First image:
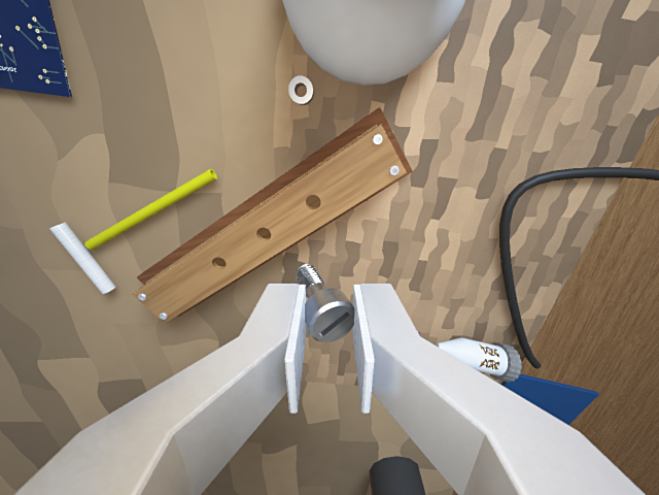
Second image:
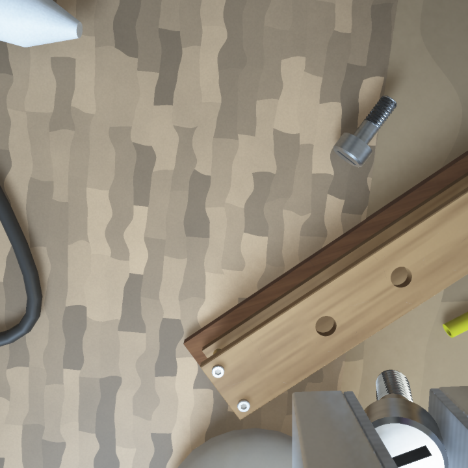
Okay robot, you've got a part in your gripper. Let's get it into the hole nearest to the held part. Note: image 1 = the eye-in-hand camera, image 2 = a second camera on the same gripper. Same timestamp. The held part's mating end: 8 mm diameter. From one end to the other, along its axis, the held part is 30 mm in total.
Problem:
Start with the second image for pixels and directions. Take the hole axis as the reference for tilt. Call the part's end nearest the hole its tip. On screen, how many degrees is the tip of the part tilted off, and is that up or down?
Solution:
3°, down
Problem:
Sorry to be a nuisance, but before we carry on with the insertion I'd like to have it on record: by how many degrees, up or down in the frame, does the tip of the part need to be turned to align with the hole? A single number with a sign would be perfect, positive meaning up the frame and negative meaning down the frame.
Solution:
+3°
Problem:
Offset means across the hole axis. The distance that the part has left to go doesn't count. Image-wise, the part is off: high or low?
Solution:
High
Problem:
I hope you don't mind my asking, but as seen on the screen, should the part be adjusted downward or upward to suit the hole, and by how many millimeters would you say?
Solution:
Downward, 10.9 mm
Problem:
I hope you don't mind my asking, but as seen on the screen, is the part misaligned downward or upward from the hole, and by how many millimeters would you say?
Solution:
Upward, 10.9 mm
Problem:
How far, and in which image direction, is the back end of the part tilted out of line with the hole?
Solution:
21° to the left
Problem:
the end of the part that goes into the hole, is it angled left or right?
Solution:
right
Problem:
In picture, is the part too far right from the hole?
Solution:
No
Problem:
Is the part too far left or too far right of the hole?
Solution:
left
